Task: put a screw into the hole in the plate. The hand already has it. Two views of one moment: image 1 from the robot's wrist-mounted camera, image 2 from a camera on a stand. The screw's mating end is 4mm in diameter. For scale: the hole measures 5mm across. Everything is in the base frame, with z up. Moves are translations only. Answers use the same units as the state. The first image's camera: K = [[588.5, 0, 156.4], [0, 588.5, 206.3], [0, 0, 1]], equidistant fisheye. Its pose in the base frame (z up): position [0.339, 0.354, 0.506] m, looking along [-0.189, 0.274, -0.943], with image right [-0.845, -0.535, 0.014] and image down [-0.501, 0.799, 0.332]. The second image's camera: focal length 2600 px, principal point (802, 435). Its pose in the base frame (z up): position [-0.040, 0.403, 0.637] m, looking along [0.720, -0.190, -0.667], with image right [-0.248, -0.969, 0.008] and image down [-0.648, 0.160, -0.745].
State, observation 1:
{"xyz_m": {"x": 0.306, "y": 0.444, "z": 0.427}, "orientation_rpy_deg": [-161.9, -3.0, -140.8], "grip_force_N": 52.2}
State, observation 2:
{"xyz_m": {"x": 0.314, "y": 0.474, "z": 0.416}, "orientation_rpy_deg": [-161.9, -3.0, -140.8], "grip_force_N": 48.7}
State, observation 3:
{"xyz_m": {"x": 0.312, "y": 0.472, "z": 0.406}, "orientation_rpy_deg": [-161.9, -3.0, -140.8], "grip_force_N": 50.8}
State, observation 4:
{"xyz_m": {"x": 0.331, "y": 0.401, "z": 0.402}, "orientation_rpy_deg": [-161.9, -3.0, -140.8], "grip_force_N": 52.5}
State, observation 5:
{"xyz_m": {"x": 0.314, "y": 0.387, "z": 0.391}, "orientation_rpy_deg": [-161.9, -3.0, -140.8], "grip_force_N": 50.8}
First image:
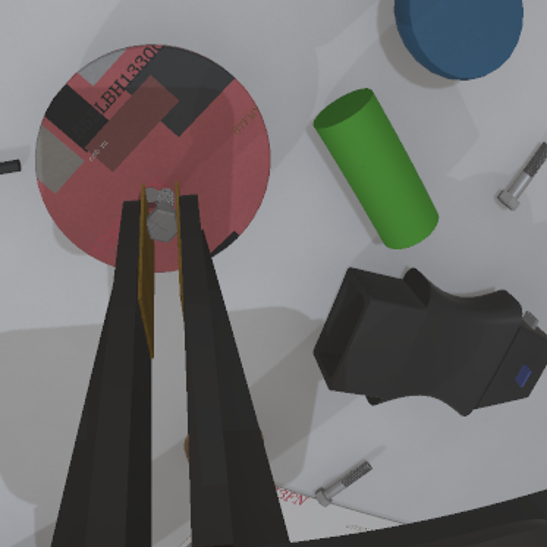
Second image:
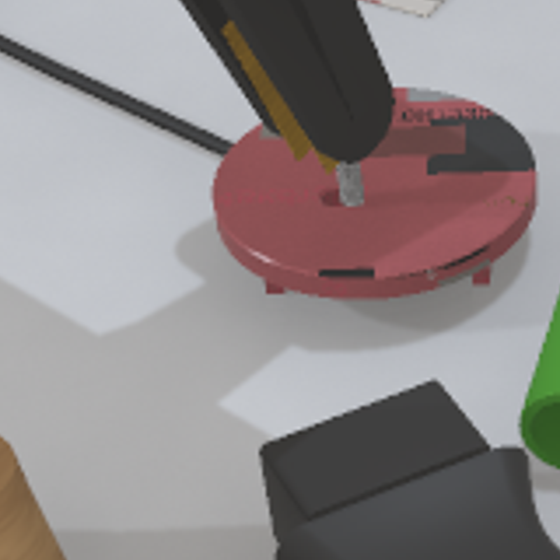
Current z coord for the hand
0.391 m
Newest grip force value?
50.8 N
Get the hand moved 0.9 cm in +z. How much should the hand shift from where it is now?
{"x": 0.000, "y": 0.000, "z": 0.009}
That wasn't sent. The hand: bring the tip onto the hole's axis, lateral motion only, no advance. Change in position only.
{"x": 0.003, "y": 0.003, "z": 0.000}
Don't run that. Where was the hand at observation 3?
{"x": 0.312, "y": 0.472, "z": 0.406}
